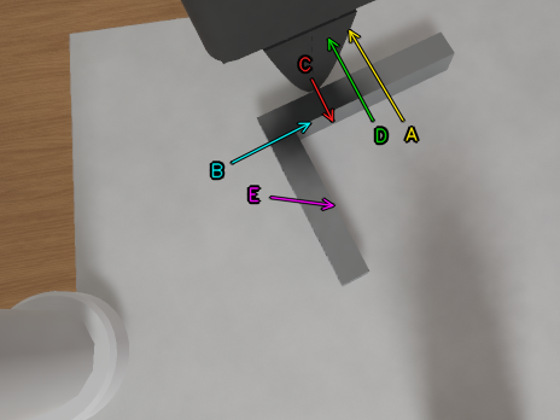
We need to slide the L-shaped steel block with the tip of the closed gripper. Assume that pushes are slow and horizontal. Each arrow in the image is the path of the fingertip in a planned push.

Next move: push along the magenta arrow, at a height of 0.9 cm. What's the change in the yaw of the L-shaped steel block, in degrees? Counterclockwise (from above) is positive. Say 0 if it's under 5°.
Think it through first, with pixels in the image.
The push goes from (271, 197) to (332, 205).
In the image, it goes mostly right.
The center of mass is at (341, 139).
The push's line passes below the center of mass.
Pushing right, below the center of mass, turns it counterclockwise.
Answer: 18
